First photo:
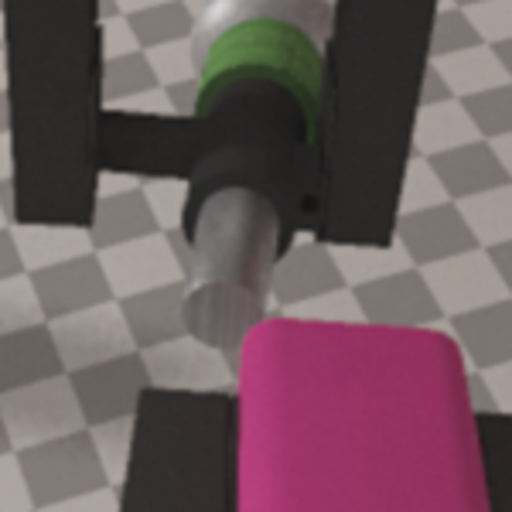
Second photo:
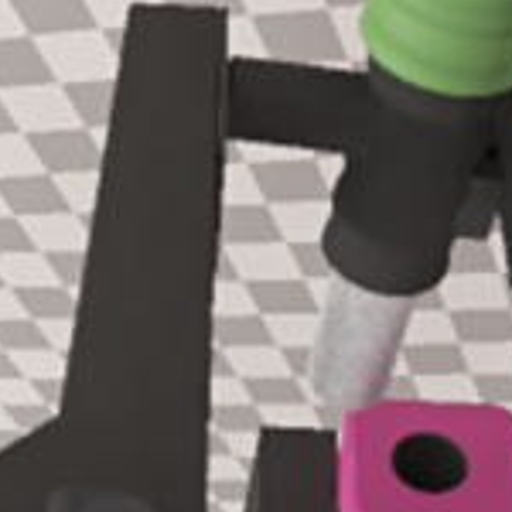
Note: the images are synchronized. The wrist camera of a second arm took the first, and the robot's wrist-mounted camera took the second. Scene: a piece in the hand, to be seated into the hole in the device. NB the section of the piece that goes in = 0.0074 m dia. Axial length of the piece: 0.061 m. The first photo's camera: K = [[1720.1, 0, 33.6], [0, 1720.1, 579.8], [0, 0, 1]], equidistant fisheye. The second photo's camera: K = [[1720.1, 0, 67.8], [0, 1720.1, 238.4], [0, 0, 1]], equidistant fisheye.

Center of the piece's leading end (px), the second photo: (346, 380)
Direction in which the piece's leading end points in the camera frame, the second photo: [-0.08, 0.72, 0.69]
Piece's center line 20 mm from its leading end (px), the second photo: (395, 215)
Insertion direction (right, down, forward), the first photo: [-0.10, 0.67, -0.74]
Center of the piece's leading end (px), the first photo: (222, 315)
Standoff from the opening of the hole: 11 mm
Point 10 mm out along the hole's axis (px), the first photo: (329, 334)
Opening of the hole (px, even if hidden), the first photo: (333, 403)
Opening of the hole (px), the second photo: (429, 462)
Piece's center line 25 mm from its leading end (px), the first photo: (246, 178)
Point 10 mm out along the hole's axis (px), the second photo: (446, 391)
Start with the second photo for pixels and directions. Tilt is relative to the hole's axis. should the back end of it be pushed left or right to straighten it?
left
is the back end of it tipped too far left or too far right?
right
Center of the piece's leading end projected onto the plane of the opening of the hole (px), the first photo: (220, 392)
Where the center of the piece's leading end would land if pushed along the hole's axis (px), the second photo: (332, 460)
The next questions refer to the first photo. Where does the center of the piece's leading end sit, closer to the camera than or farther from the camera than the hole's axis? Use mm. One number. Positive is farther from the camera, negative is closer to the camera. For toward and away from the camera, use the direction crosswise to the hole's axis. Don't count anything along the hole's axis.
-1
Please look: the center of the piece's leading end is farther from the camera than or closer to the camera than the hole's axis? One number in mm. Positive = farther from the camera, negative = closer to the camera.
-1
